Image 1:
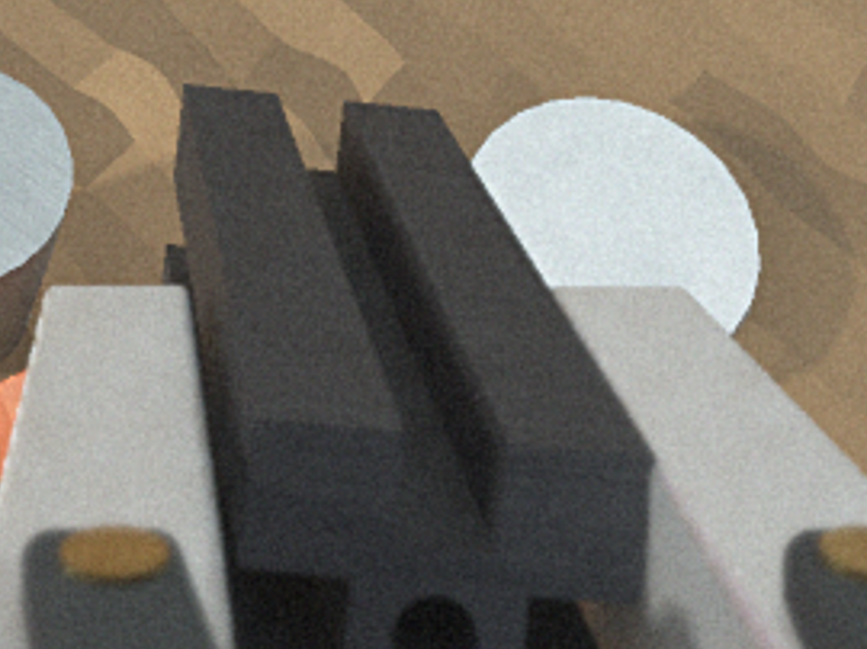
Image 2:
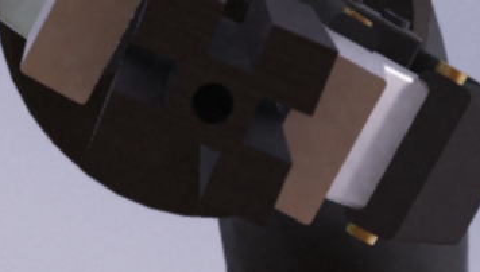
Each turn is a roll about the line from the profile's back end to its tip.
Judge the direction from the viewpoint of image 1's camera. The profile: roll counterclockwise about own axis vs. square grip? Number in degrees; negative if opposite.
-6
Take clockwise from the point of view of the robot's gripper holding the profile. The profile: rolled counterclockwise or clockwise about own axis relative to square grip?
Clockwise
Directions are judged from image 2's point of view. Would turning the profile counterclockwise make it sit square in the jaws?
No
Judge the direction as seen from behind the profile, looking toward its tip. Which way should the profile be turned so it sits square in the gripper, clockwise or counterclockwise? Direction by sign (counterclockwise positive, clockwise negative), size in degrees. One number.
6
